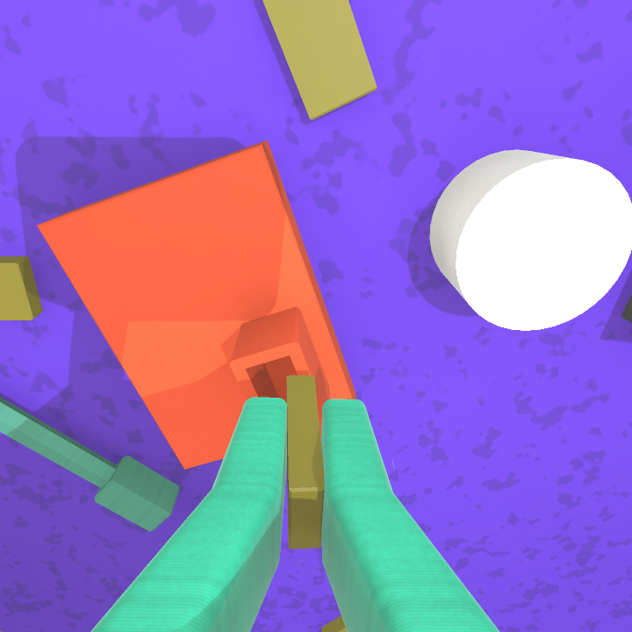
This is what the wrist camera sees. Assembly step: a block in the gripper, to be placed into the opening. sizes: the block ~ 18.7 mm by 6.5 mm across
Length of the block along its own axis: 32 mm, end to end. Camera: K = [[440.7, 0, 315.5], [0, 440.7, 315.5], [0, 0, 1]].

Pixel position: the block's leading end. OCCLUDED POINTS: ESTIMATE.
(299, 403)
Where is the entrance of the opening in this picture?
(283, 400)
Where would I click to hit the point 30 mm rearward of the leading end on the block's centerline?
(305, 514)
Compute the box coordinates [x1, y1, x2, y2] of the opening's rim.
[245, 355, 320, 440]
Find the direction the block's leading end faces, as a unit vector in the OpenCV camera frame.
[-0.07, -0.53, 0.84]
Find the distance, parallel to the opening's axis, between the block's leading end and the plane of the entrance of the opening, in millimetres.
2.9 mm
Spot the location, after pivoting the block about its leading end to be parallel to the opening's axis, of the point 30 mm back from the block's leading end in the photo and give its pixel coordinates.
(298, 500)
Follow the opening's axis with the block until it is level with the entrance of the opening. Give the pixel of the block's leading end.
(299, 396)
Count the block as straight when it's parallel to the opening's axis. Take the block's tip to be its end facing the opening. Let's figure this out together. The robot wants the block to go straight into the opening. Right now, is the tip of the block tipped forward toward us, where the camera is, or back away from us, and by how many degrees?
Forward toward us, 7 degrees.
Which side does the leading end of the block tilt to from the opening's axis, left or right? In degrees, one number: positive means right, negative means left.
-3
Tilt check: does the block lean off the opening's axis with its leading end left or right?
Left
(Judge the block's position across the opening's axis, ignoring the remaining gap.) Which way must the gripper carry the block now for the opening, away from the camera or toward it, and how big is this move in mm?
Away from the camera, 1.3 mm.
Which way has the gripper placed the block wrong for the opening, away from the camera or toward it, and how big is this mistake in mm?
Toward the camera, 1.3 mm.
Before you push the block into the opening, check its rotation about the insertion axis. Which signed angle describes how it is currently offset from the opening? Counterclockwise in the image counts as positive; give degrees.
-20°
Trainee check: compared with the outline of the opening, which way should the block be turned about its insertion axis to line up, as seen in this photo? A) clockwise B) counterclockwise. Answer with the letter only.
B
